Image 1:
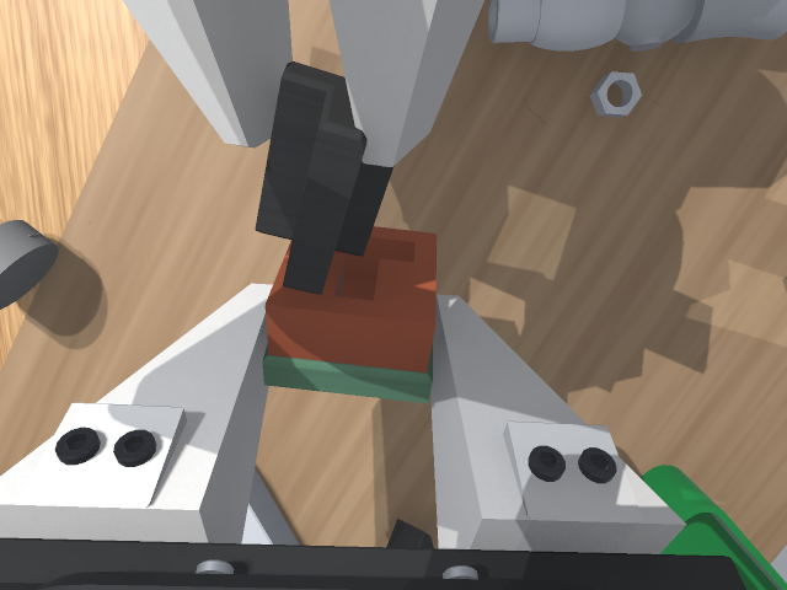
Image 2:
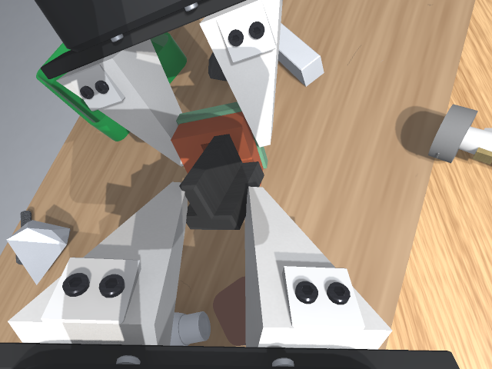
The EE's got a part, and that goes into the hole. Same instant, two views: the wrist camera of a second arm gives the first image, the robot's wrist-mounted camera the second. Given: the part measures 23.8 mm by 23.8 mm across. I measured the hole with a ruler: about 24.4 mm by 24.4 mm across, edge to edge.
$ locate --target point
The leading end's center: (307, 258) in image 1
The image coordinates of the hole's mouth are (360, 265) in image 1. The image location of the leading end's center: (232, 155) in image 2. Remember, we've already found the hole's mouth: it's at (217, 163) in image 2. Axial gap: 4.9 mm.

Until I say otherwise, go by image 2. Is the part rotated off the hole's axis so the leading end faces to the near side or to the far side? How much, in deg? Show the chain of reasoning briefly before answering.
Leading end at (232, 155)
30 mm back along its center line: (205, 201)
If it were straight, that would be at (221, 201)
The difference has a component of 5.3 px to the far side
At about 1.79 px/mm, that's 5.3 / 1.79 = 3.0 mm
Its tail end leans asin(3.0 / 30) = 6° that way, so its leading end points to the near side
So: Near side, 6 degrees
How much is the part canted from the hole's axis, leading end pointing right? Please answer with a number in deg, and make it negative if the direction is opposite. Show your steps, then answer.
Leading end at (232, 155)
30 mm back along its center line: (205, 201)
If it were straight, that would be at (221, 201)
The difference has a component of 14.7 px left
At about 2.58 px/mm, that's 14.7 / 2.58 = 5.7 mm
Its tail end leans asin(5.7 / 30) = 11° that way, so its leading end points right
So: 11
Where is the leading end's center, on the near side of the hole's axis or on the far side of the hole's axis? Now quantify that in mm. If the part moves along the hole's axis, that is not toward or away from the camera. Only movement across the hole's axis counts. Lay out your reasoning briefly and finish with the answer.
Image 2: leading end at (232, 155), hole at (217, 163)
Image 1: leading end at (307, 258), hole at (360, 265)
Let g be the gap along the axis, d the offset away from image 2's camera, and s the offset to the right in image 2
s ≈ 5.9 mm
In image 2 it looks -5.6 mm out along the axis: 0.64 g + 0.77 d - 0.02 s = -5.6
In image 1 it looks -11.3 mm across the axis (right is positive): 0.58 d - 0.81 s = -11.3
Solving: g = 5.0 mm, d = -11.2 mm
So: Near side, 11.2 mm
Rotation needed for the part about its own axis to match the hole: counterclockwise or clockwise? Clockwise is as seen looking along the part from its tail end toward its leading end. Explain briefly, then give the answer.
Across its leading end, its midline runs from (223, 135) to (241, 173)
Matched to the hole, that would run from (225, 135) to (239, 173)
So it's rolled about 5° counterclockwise
So: Clockwise
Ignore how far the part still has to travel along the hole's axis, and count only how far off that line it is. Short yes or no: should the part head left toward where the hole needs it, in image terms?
Yes
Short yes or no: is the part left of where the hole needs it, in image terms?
No
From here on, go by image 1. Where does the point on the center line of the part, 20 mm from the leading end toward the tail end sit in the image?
(328, 176)
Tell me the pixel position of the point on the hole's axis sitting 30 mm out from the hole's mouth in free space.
(368, 138)
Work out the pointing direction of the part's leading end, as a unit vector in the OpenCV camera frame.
[-0.30, 0.73, 0.62]
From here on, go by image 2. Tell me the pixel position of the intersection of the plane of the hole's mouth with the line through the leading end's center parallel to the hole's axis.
(234, 149)
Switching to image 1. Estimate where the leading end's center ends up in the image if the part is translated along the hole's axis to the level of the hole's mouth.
(307, 276)
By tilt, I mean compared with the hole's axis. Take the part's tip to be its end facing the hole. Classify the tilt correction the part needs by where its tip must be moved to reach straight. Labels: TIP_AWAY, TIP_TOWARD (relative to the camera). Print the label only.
TIP_TOWARD
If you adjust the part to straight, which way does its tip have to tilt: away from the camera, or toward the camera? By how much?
Toward the camera, 3 degrees
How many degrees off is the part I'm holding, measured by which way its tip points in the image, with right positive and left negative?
-12°
